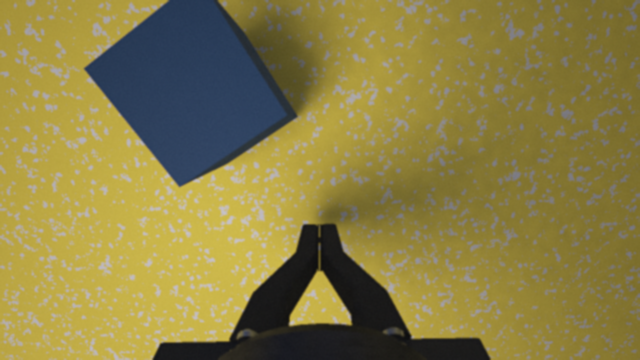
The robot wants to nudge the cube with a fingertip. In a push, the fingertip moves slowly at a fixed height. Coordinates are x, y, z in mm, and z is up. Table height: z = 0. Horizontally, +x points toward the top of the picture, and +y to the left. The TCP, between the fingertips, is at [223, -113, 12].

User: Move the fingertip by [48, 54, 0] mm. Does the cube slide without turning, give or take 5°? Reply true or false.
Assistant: false

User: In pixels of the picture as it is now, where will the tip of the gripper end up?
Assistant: [189, 130]

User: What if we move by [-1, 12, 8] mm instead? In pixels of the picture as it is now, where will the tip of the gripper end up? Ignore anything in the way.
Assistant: [290, 244]

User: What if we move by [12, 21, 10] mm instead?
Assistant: [267, 220]

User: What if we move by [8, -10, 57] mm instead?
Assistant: [364, 317]

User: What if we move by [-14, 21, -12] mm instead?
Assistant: [279, 250]

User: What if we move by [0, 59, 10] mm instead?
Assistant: [178, 246]
